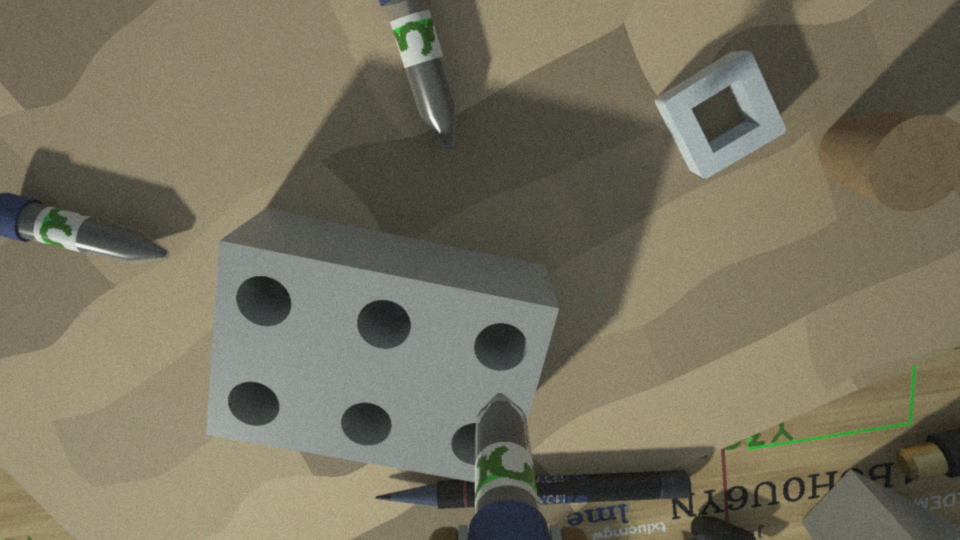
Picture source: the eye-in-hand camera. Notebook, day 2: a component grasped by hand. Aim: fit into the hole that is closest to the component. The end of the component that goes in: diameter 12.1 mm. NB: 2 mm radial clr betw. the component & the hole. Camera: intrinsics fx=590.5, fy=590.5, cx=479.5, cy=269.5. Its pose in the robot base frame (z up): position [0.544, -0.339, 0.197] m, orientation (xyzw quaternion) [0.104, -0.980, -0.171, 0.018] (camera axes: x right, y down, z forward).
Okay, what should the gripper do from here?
It's lined up and straight, so guide it straight in.
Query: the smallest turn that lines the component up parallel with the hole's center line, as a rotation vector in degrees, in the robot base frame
[0, 0, 0]
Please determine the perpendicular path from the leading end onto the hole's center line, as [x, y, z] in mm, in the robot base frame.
[-1.3, 0.6, 0.0]
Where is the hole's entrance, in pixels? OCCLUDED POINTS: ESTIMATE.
[500, 347]
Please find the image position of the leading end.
[499, 397]
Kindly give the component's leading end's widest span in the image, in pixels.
12
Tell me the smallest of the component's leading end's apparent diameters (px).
10
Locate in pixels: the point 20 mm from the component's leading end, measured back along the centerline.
[502, 446]
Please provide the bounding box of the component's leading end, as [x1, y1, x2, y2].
[493, 392, 505, 403]
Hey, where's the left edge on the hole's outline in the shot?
[474, 348]
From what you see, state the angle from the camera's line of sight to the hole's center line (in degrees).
27
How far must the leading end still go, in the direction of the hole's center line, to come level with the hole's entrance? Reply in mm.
29.4 mm
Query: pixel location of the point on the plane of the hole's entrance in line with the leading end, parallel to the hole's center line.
[496, 344]
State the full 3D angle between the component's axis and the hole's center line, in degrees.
0
